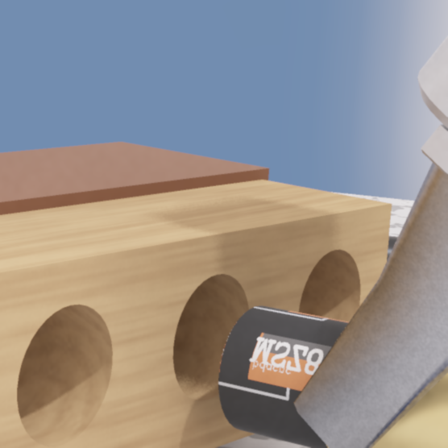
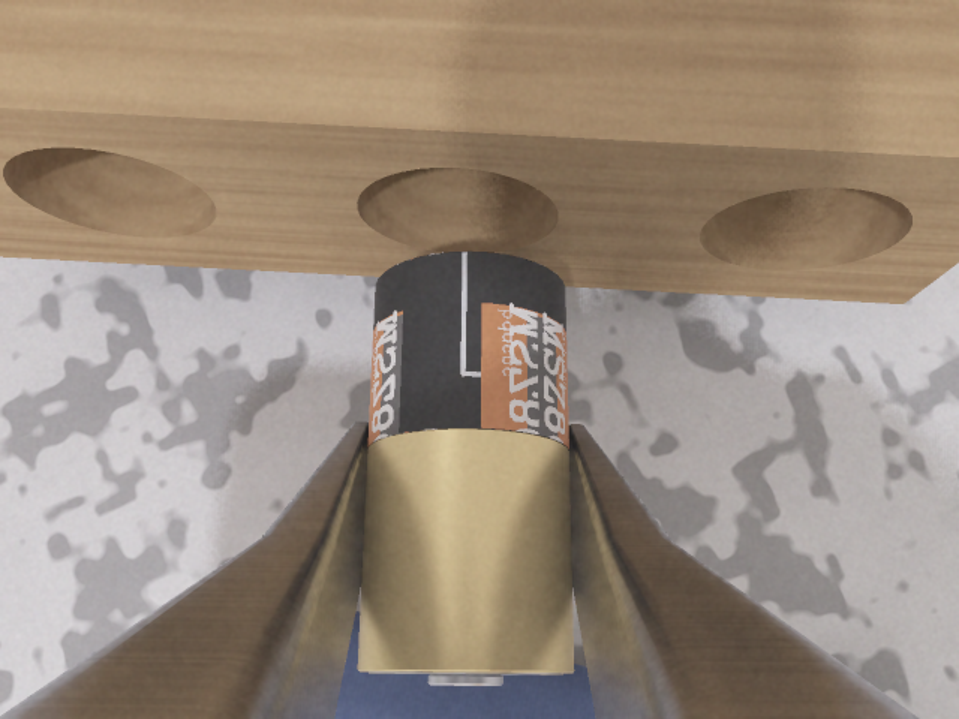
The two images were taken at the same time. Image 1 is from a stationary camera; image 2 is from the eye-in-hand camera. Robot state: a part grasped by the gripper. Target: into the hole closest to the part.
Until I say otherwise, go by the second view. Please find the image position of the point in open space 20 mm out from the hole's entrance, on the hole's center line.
[448, 357]
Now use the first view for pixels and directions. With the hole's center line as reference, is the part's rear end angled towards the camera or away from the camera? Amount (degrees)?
Away, 2 degrees
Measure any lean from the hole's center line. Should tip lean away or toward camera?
away
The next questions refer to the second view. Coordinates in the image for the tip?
[470, 289]
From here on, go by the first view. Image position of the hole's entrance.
[212, 337]
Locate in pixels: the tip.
[251, 367]
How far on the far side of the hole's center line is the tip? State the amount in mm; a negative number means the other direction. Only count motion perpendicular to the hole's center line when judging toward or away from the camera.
+4
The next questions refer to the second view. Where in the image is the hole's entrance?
[457, 215]
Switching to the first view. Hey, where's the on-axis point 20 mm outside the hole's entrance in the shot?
[293, 359]
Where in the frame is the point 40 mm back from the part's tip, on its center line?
[431, 407]
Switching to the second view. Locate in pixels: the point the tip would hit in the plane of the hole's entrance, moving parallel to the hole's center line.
[473, 230]
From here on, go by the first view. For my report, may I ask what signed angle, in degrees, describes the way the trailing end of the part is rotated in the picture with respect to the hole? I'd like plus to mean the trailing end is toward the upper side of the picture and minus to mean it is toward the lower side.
+3°
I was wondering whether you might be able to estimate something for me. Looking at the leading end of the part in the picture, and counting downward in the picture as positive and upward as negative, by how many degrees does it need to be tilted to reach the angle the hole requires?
-3°
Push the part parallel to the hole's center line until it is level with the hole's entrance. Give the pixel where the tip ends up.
[216, 357]
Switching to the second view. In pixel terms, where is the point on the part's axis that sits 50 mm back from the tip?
[466, 674]
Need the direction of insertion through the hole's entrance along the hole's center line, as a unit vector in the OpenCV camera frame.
[0.05, -0.96, 0.28]
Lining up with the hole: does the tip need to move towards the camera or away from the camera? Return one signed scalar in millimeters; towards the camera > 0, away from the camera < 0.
+5
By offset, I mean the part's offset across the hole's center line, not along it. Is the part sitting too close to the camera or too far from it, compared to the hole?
Too far
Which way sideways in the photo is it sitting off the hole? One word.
right
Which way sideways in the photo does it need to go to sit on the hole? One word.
left
